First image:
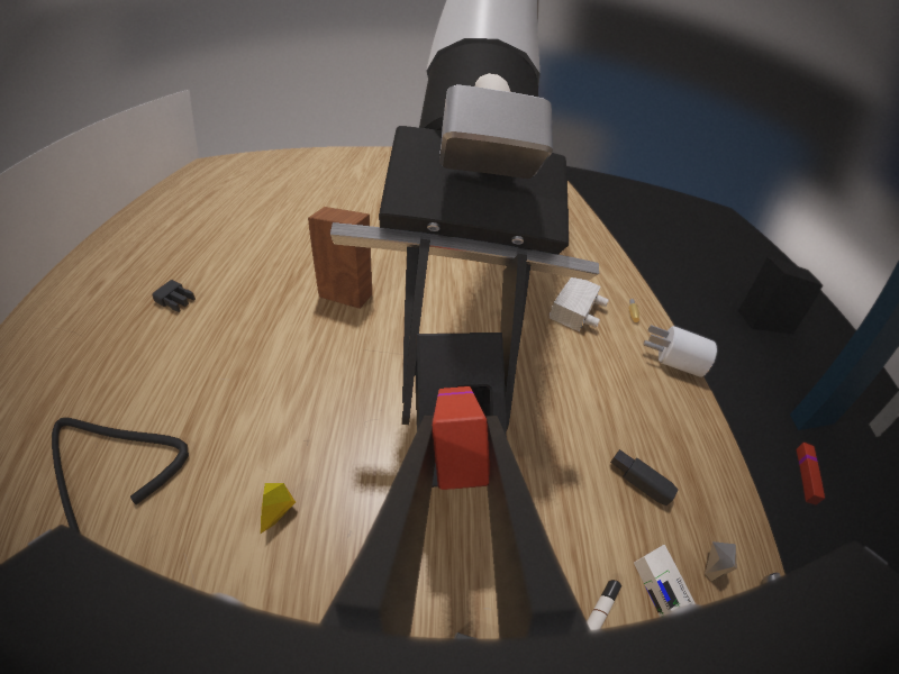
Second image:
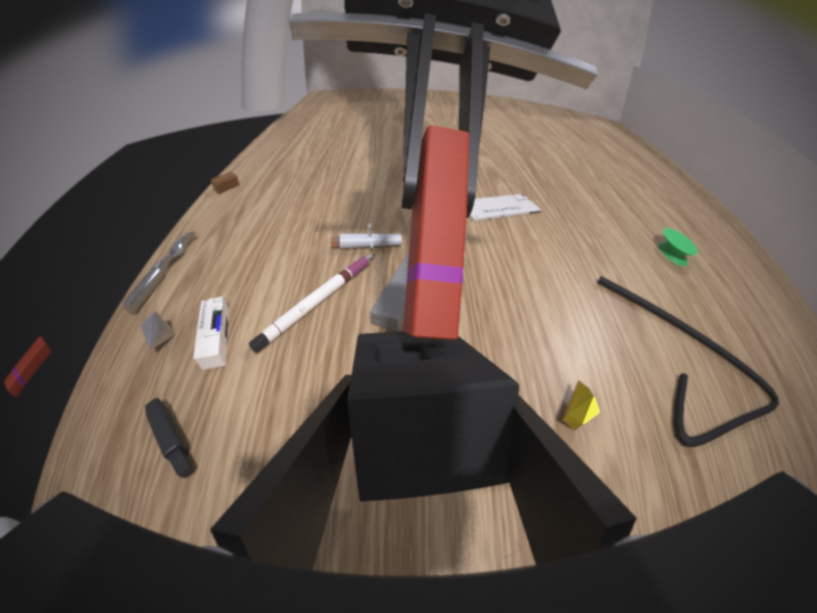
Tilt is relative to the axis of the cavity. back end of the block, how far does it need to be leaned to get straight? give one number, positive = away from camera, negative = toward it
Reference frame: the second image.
-7.5°
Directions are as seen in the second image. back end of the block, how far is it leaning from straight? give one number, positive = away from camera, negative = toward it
+7.5°
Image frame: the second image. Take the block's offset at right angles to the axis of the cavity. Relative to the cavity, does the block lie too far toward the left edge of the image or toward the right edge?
It lies too far toward the right edge.
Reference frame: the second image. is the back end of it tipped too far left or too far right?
right
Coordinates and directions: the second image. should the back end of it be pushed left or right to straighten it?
left
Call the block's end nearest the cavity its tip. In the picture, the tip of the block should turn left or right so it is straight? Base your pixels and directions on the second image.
right
